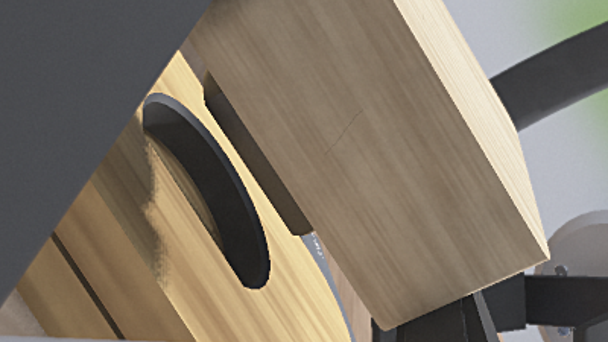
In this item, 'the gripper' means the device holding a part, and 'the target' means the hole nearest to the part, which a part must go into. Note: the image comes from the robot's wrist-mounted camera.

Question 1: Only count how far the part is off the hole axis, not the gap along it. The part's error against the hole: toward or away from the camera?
Toward
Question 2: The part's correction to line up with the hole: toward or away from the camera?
Away
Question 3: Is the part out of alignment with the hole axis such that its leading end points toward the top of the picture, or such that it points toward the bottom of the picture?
Up
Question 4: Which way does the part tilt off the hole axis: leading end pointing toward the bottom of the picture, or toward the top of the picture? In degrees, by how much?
Up, 4°
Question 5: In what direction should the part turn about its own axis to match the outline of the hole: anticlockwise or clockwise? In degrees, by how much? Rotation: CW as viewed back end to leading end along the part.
Clockwise, 10°
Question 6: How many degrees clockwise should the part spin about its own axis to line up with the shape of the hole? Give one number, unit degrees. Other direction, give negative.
10
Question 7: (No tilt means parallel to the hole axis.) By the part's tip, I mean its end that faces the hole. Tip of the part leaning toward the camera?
No
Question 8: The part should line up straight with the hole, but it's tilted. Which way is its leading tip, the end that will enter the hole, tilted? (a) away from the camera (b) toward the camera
a
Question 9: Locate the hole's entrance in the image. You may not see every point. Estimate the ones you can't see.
(208, 187)
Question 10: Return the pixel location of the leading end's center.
(257, 145)
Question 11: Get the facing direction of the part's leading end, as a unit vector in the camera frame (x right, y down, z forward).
[-0.87, 0.47, 0.15]
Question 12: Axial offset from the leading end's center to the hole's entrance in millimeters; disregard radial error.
11.4 mm
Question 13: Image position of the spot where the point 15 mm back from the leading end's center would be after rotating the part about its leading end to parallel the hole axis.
(353, 86)
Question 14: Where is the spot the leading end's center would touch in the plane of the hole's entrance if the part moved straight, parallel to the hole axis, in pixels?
(185, 190)
